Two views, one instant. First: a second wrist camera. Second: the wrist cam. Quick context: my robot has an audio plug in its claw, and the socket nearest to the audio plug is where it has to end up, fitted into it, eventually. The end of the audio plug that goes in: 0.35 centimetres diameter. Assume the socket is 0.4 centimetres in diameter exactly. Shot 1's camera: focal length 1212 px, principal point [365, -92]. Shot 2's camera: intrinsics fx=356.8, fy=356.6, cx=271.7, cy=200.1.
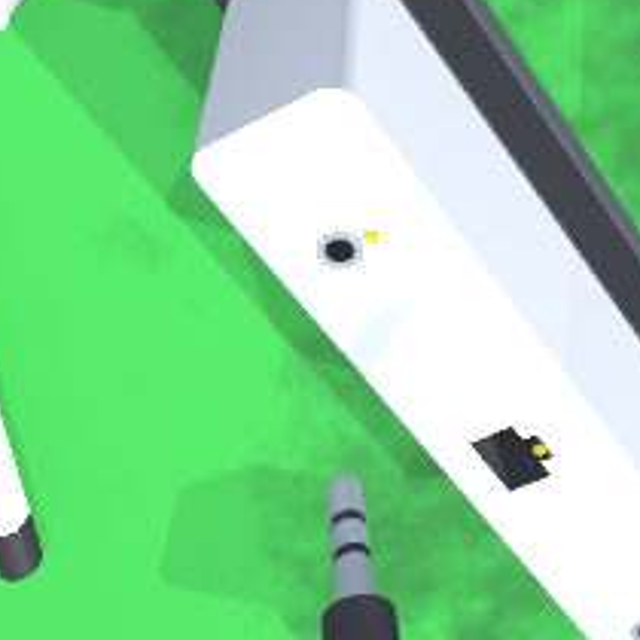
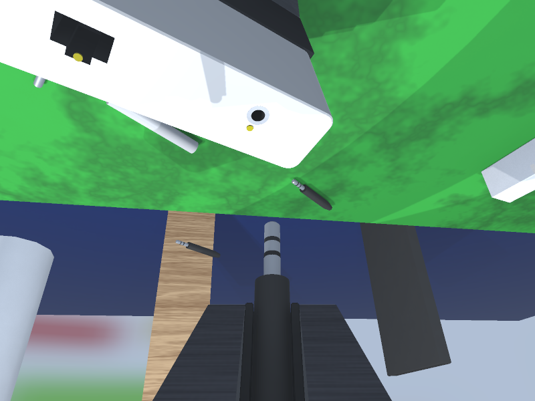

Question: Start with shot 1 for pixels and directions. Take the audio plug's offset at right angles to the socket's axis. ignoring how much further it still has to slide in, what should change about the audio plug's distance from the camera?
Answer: make it farther

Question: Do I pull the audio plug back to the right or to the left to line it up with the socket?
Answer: left

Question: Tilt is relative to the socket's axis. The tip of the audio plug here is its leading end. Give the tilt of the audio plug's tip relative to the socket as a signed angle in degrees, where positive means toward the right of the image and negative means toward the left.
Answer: -8°

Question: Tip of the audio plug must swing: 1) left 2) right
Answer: 2

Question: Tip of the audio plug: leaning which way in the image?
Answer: Left
